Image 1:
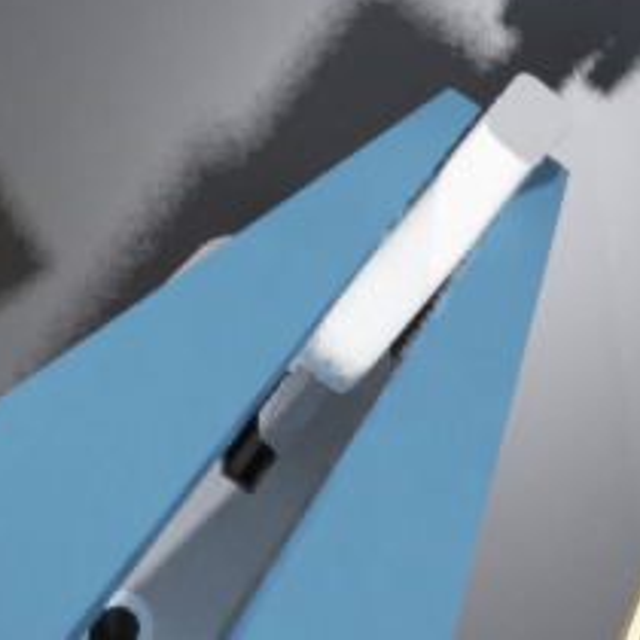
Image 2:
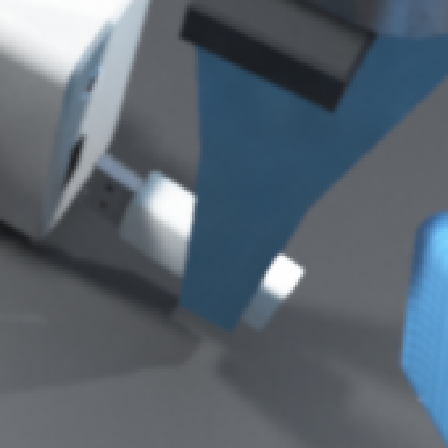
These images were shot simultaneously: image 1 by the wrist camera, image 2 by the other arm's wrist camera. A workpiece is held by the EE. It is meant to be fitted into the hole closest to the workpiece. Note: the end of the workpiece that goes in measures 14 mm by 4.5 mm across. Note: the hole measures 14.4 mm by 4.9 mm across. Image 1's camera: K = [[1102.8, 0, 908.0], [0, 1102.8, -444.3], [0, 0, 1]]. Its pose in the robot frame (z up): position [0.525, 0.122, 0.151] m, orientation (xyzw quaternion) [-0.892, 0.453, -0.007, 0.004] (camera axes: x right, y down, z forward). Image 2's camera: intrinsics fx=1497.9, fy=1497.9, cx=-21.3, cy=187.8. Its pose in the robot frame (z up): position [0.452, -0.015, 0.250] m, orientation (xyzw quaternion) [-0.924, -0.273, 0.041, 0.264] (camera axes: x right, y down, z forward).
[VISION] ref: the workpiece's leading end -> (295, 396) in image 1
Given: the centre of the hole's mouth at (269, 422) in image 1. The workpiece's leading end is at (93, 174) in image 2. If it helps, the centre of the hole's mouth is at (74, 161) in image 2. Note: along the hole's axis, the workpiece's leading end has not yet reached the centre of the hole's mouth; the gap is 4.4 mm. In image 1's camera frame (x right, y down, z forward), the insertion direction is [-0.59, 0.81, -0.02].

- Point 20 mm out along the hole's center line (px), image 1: (374, 278)
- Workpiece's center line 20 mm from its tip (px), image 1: (414, 254)
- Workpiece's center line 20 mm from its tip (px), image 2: (186, 237)
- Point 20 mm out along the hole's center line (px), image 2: (171, 215)
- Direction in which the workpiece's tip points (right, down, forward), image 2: [-0.80, -0.56, 0.20]
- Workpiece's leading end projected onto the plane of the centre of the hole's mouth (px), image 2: (72, 162)
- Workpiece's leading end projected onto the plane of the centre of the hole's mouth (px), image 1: (272, 428)
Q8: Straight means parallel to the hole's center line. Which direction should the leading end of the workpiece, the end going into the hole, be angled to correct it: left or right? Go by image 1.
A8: right
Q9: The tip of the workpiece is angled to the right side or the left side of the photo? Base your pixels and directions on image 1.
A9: It is angled to the left side.
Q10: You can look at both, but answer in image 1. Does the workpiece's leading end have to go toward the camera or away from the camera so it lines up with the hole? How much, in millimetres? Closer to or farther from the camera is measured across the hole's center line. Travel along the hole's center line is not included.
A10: 0.4 mm away
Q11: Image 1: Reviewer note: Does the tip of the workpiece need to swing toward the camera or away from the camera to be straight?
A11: The tip needs to swing 3° away from the camera.
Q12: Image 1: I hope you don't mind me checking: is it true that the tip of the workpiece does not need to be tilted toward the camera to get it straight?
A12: Yes
